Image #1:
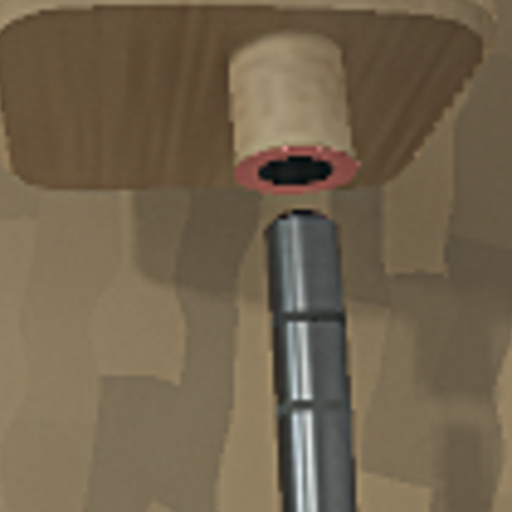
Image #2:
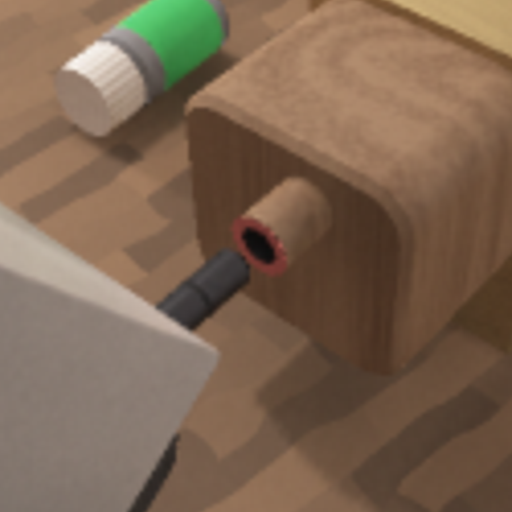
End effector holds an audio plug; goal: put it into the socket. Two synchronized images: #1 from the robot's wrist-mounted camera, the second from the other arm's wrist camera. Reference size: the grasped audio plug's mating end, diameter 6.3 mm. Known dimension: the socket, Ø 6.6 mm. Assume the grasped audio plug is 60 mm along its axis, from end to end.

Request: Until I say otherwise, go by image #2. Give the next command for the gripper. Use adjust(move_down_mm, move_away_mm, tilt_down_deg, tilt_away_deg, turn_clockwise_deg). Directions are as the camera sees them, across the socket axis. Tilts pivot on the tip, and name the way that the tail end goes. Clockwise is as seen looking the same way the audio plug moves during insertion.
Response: adjust(0.1, 0.1, 0, 0, 0)
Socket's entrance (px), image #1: (295, 171)
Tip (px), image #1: (300, 219)
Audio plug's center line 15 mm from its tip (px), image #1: (312, 388)
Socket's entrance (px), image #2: (259, 245)
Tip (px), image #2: (238, 262)
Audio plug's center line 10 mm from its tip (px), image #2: (192, 302)
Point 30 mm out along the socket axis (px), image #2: (116, 369)
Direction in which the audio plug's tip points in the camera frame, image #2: [0.66, -0.60, 0.45]
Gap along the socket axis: 4.6 mm
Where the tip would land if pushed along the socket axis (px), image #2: (259, 245)
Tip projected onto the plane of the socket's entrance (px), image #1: (296, 170)
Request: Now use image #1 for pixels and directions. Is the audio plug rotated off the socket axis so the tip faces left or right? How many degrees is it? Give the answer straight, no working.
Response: 0°
